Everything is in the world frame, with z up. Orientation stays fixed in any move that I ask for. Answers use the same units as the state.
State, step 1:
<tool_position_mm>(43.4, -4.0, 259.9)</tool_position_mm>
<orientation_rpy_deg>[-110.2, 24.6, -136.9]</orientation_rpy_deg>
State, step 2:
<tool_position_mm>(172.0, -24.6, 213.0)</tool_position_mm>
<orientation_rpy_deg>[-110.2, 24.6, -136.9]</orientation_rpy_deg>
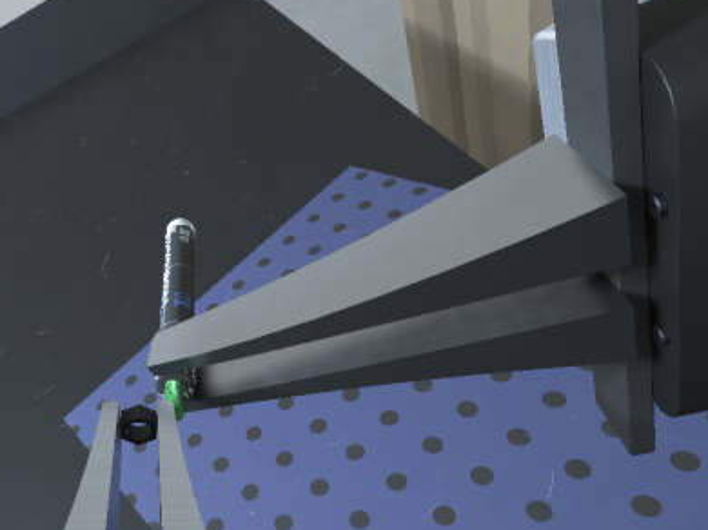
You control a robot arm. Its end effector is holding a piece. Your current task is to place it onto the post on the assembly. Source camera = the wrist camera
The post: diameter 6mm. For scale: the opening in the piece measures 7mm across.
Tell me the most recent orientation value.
[-110.2, 24.6, -136.9]
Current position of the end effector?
(172.0, -24.6, 213.0)
